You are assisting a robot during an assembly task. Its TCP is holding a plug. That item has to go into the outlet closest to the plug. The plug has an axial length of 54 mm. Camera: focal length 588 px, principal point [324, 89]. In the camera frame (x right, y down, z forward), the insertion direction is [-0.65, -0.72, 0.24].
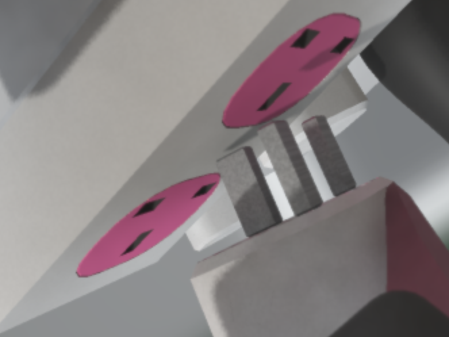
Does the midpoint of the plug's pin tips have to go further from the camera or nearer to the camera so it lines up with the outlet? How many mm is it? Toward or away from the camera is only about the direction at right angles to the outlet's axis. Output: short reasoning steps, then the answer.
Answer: Tip at [258, 139], outlet at [296, 73]
Gap along the axis ≈ 4.3 mm
Pushed straight in, it lands at [247, 124]
Its miss has a component of 7.1 px further from the camera
Scale that way ≈ 1.29 px/mm
Offset = 7.1 / 1.29 = 5.5 mm
Answer: 5.5 mm nearer
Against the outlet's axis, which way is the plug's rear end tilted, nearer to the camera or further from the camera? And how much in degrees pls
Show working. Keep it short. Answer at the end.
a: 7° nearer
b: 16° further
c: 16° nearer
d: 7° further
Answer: If it were straight, the plug would be seen about 76° from end-on
It's seen about 83° from end-on
Its rear end leans 83 - 76 = 7° further from the camera, so its tip points nearer to the camera
Answer: d
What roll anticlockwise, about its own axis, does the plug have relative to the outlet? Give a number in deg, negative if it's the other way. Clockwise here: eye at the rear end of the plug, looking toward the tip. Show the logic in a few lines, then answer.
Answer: Across its tip, its midline runs from [218, 160] to [301, 117]
Matched to the outlet, that would run from [219, 160] to [300, 117]
So it's rolled about 0°
Answer: 0
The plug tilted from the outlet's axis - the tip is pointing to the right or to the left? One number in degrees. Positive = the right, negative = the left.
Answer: 16
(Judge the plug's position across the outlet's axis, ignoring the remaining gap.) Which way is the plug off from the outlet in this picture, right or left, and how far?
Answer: Left, 15.7 mm
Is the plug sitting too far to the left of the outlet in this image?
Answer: Yes
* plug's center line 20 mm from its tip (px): [295, 222]
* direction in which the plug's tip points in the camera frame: [-0.42, -0.90, 0.16]
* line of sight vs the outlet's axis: 73°
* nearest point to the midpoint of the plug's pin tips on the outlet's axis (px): [309, 87]
